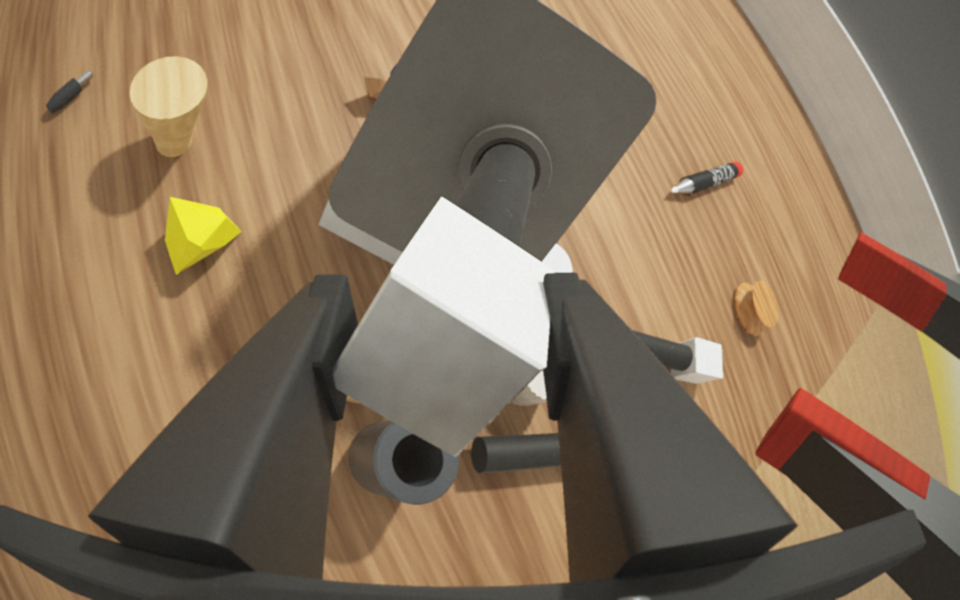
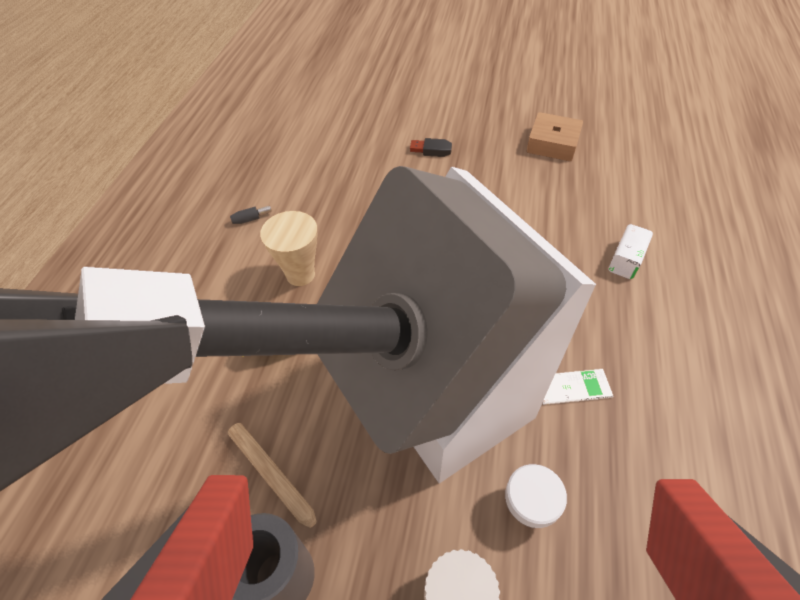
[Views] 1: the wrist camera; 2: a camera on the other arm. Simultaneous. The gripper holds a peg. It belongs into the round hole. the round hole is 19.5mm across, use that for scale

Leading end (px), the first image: (507, 171)
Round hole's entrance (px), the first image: (505, 171)
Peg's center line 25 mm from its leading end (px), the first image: (497, 195)
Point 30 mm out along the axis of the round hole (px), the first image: (512, 203)
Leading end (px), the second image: (386, 329)
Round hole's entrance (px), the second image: (390, 331)
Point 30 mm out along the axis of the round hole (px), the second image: (332, 336)
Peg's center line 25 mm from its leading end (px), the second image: (331, 329)
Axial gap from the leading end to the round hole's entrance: 2.9 mm
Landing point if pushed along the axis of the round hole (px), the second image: (391, 329)
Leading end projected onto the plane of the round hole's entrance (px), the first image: (506, 168)

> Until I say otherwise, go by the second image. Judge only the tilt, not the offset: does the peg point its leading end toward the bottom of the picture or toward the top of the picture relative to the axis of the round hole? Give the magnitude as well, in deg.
3.8° down

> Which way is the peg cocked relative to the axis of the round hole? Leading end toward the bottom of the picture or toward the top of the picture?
Down

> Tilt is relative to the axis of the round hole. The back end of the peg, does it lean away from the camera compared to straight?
Yes

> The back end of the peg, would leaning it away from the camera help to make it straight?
No

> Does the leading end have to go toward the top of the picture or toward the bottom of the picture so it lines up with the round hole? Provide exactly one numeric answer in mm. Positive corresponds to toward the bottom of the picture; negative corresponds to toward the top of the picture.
0.9

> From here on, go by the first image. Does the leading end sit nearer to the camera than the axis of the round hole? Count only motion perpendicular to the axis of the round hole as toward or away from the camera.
Yes

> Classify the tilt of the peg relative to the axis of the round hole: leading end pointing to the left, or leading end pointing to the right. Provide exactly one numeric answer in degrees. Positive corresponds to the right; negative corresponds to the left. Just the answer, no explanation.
9.4
